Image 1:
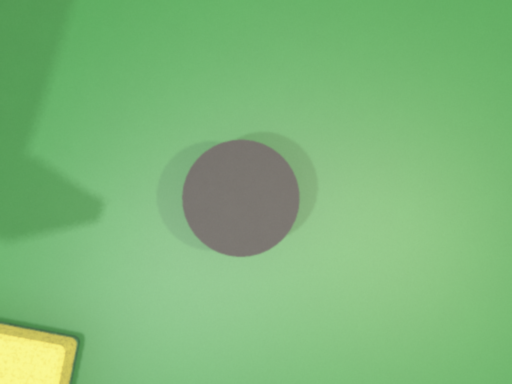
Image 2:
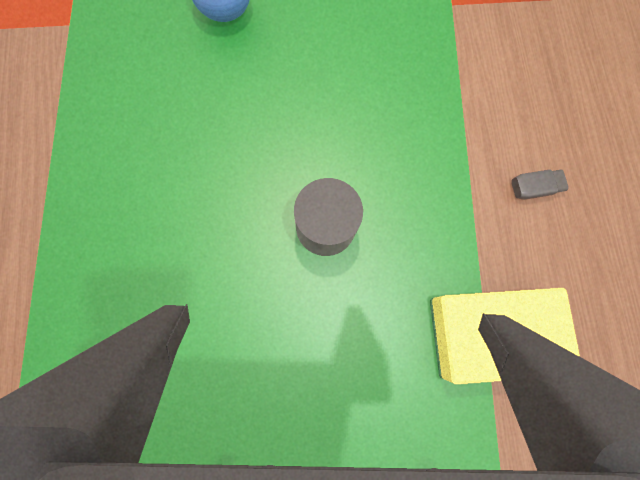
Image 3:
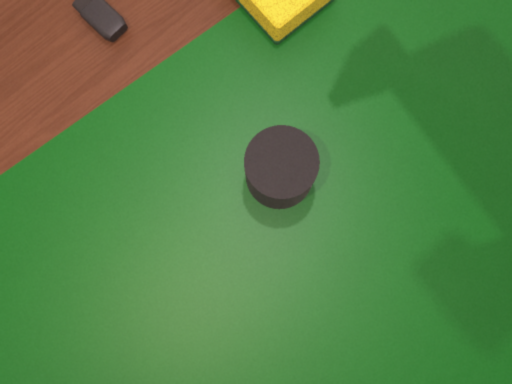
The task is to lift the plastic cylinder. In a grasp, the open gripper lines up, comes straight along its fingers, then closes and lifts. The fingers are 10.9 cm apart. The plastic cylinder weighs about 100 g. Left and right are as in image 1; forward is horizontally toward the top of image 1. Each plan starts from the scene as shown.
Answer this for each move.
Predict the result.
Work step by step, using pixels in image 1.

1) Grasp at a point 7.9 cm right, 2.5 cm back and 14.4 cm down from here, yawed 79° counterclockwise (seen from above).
Open fingertips: (137, 142) and (345, 250)
Their height above the table: 4.6 cm
Way in: clear.
The fingers overlap it by 0.9 cm from their tips.
Width at the pads: 5.3 cm
Once gripped, the pads press on it head-on.
Weight: about 100 g
Center of mass: (241, 199)
The pads can hold that.
Answer: It's held firmly, and lifts cleanly.

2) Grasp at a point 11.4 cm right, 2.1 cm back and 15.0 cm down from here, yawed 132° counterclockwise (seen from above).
Open fingertips: (211, 239) and (418, 139)
Their height above the table: 4.0 cm
Way in: a finger hits the plastic cylinder at (214, 249).
Answer: A finger hits the plastic cylinder on the way in.

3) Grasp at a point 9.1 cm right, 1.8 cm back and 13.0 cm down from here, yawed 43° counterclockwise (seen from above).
Open fingertips: (212, 72) and (325, 289)
Their height above the table: 6.0 cm
Way in: clear.
Between the pads: nothing. They close 0.9 cm short of it.
Answer: The fingers miss it, and close on air.
